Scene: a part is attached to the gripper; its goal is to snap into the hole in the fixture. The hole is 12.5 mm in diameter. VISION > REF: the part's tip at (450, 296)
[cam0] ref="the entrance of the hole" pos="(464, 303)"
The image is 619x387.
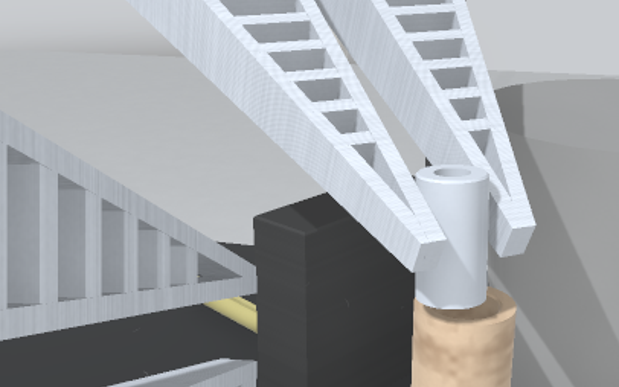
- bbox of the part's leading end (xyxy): [415, 283, 486, 309]
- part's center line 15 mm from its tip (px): (451, 213)
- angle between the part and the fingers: 61.3°
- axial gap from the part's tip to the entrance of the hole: 2.8 mm
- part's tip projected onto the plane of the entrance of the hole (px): (450, 310)
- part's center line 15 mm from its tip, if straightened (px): (454, 215)
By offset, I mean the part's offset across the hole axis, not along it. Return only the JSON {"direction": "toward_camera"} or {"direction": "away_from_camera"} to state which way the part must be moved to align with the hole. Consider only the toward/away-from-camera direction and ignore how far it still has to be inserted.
{"direction": "away_from_camera"}
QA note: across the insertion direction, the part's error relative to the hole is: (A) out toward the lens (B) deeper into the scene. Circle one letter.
A
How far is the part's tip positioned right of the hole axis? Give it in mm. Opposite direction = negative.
-2.5
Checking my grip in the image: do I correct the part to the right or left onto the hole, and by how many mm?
Right, 2.5 mm
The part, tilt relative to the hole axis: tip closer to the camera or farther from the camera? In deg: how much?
3.0° closer
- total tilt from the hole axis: 3.6°
